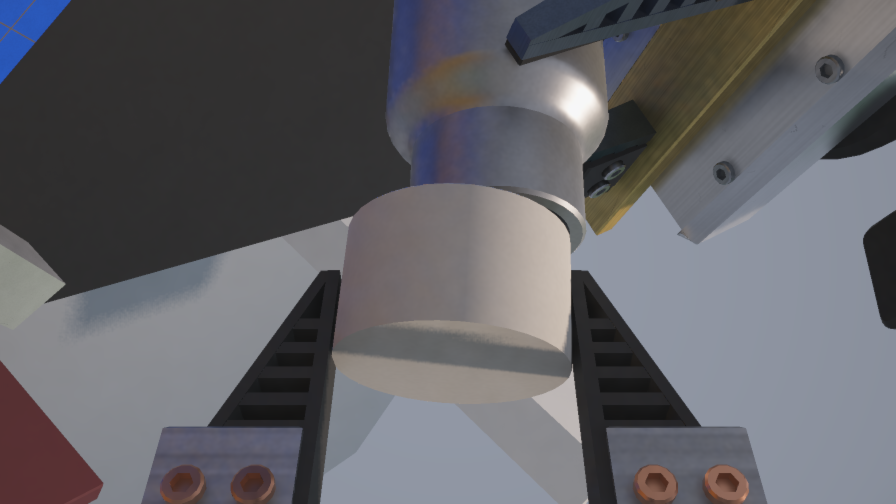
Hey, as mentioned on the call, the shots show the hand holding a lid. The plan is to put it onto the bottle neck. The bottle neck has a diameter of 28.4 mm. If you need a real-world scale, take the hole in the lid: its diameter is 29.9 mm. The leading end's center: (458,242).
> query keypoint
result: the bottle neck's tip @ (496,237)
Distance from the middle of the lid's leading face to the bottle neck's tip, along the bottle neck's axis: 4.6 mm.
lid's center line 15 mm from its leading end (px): (453,335)
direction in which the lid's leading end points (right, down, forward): [0.06, -0.89, 0.46]
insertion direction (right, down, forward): [0.02, -0.89, 0.46]
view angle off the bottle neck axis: 61°
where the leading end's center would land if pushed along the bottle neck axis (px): (459,215)
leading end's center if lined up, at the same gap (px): (496,262)

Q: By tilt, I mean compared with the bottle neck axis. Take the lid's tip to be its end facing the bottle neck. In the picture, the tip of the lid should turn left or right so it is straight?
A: left

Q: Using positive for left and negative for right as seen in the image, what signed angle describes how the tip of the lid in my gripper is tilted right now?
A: -2°

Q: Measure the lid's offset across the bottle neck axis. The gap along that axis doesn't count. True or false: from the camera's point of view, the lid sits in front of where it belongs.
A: True
